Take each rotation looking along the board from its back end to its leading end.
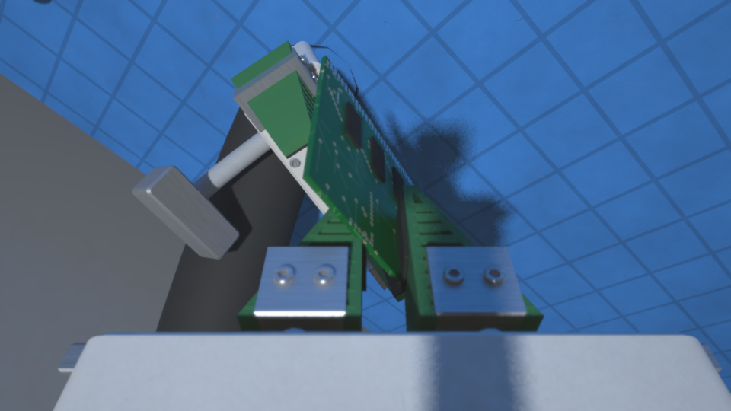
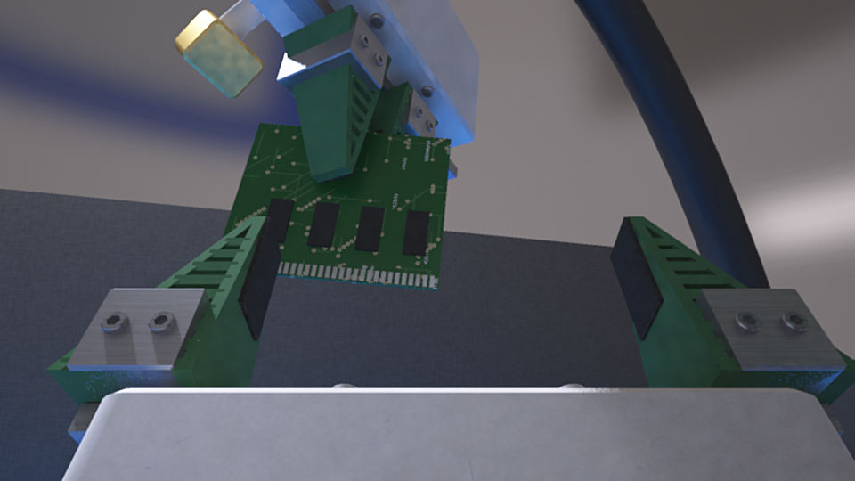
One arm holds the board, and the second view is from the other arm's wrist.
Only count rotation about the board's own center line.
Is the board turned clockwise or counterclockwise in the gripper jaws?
counterclockwise

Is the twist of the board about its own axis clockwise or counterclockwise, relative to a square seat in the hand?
counterclockwise

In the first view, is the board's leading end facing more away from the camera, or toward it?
away
